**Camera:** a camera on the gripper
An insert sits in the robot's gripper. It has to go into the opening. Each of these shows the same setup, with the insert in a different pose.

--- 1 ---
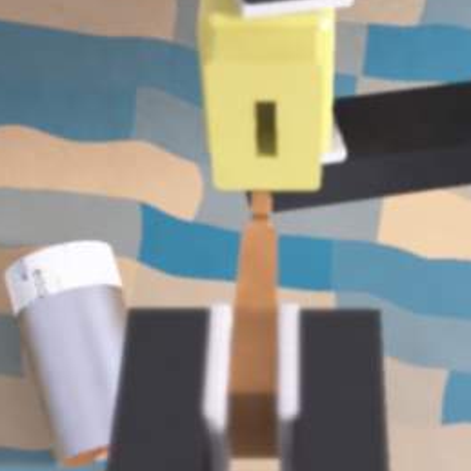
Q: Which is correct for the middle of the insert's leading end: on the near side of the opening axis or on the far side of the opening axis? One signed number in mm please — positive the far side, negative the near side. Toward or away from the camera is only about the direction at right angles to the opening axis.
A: 0.0
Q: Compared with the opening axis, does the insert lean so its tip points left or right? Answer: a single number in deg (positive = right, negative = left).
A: 0
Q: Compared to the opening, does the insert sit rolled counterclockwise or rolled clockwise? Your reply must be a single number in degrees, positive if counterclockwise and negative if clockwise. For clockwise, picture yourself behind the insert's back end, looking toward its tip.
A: 0
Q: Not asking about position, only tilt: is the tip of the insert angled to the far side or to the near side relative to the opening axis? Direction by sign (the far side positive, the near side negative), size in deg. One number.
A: 0
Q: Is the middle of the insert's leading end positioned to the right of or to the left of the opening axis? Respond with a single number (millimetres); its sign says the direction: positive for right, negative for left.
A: 0.0
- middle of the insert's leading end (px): (262, 217)
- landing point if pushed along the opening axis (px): (265, 129)

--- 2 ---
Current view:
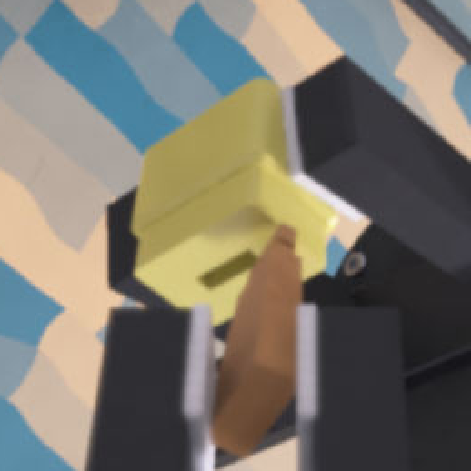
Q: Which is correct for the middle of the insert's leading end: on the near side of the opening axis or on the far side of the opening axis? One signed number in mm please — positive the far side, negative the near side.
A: -6.1
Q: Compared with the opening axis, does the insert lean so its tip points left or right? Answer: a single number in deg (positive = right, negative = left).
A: 3
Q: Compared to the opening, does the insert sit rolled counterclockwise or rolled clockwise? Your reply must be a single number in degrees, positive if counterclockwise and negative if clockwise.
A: 22
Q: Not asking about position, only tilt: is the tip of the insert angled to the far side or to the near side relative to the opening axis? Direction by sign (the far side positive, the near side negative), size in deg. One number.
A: 15
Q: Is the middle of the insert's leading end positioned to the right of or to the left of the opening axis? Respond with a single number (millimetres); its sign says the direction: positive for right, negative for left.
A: 5.6
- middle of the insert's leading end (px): (273, 250)
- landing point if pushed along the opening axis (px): (273, 243)

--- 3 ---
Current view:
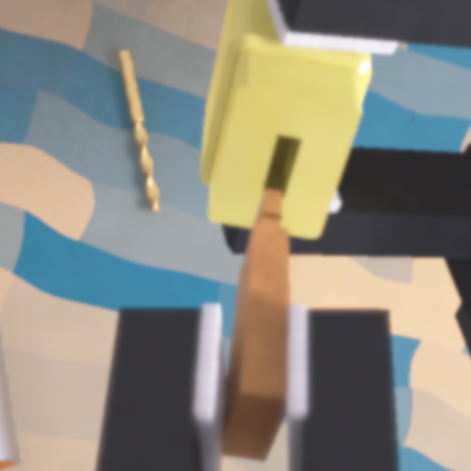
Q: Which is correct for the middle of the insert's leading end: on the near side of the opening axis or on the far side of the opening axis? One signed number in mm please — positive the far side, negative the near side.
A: 3.8
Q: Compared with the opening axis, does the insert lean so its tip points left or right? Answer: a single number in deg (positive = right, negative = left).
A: 1
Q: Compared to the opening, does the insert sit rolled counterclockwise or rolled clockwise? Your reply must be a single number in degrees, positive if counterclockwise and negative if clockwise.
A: -1
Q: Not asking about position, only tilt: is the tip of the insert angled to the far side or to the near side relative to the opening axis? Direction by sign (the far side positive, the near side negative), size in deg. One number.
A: -4
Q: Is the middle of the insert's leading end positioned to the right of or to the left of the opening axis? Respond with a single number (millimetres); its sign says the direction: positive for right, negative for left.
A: -1.9
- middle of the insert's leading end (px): (265, 213)
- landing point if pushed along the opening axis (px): (266, 190)

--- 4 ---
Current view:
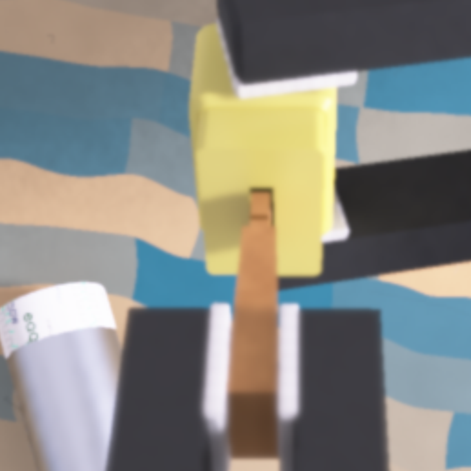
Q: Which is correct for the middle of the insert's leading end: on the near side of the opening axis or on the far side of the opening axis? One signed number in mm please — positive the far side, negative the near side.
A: -0.1
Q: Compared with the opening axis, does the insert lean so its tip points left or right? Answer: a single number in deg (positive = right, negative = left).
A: 0
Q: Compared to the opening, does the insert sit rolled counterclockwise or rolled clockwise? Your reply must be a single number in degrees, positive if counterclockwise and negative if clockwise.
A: 0
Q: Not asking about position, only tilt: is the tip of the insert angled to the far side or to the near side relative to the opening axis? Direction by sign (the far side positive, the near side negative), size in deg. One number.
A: 0
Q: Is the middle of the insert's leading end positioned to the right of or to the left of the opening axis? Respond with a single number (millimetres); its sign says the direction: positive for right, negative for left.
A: -0.1
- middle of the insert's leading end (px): (261, 217)
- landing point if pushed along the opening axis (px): (261, 215)

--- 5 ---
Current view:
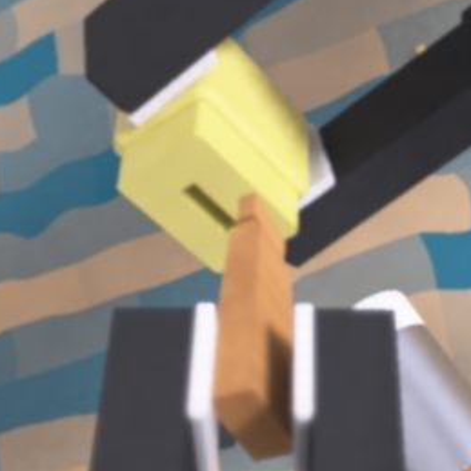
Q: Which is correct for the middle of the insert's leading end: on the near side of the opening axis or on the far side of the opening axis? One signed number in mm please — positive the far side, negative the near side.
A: -9.7
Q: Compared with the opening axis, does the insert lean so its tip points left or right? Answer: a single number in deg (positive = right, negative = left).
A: 0
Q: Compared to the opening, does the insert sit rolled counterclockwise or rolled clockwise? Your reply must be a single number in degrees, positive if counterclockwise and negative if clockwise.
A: -14
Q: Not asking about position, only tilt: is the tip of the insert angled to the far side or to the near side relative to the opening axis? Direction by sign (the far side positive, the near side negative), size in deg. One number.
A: 0
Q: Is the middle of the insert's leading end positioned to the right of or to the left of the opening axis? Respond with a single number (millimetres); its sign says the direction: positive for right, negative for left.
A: 7.0
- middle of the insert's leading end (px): (262, 217)
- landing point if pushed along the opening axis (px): (264, 159)

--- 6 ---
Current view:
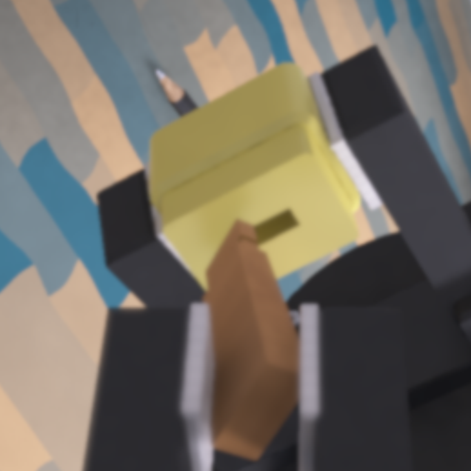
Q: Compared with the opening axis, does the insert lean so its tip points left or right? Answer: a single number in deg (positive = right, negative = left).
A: -3
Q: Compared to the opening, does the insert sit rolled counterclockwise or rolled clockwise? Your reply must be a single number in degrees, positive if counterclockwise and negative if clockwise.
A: 32
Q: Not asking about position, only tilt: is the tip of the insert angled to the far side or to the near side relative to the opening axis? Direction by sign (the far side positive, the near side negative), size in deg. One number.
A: 1
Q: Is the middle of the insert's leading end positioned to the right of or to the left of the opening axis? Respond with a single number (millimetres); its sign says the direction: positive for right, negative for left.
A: -4.5
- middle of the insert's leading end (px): (228, 247)
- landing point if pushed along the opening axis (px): (227, 235)

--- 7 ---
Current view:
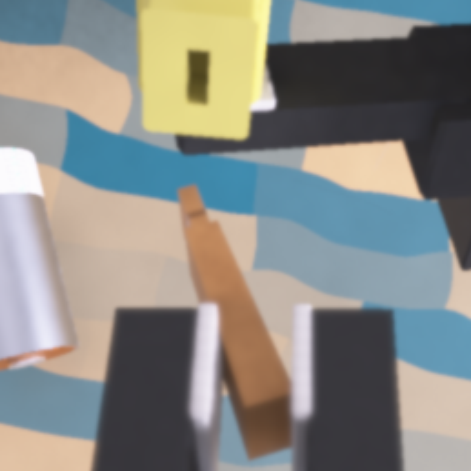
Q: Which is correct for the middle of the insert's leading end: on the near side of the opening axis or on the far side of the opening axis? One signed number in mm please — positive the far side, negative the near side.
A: -1.7
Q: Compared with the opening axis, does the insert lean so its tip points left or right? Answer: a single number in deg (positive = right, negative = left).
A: -20
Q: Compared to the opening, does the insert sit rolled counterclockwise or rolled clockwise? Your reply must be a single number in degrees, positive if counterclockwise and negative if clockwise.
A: 6
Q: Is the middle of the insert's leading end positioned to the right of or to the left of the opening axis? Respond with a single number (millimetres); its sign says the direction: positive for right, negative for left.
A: 0.5
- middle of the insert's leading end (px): (188, 209)
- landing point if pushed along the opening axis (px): (202, 69)
